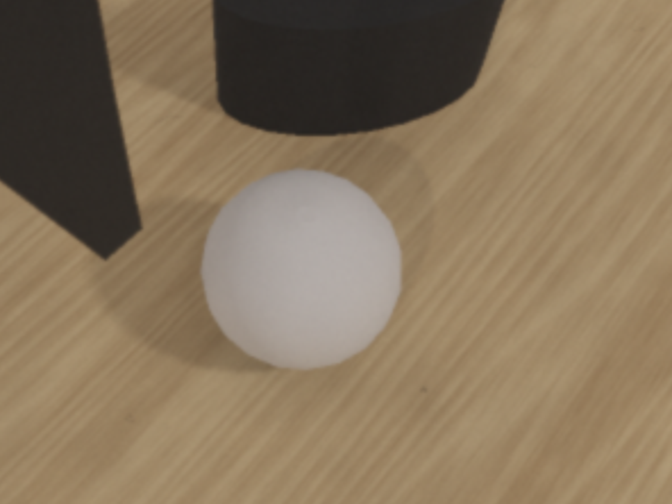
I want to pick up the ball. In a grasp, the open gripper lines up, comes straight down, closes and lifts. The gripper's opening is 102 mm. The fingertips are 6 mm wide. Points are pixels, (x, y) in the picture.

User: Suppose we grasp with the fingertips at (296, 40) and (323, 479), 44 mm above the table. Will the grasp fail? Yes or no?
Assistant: Yes
